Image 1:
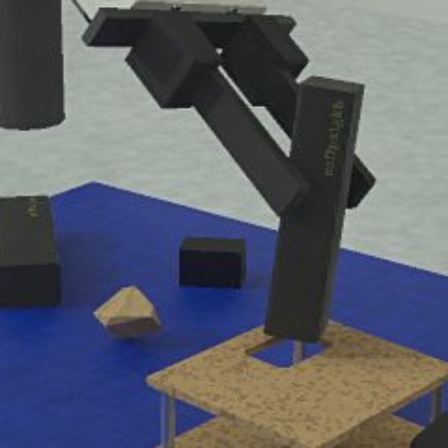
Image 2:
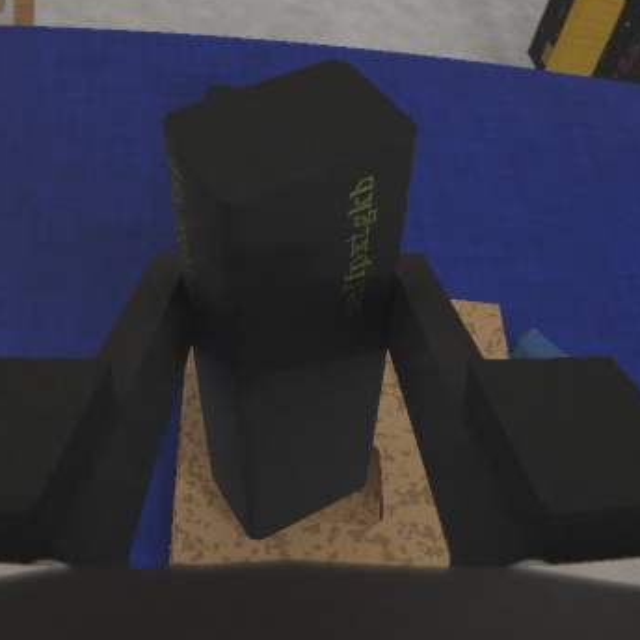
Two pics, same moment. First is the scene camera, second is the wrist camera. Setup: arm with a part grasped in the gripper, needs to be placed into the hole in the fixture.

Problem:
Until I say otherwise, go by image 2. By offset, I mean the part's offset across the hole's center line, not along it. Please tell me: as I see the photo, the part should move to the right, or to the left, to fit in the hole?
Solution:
To the right
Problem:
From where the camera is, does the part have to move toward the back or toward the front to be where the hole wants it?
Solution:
back
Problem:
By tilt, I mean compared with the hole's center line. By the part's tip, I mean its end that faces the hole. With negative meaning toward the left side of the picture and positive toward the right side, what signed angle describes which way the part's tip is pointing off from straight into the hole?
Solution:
+9°
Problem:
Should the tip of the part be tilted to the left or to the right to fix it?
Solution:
The tip should be tilted to the left.
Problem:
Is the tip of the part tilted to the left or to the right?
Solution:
The tip is tilted to the right.
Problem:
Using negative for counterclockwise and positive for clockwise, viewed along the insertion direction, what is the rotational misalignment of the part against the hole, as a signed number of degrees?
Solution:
-30°
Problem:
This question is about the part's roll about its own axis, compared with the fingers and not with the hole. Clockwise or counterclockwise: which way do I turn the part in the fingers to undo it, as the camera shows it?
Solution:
clockwise
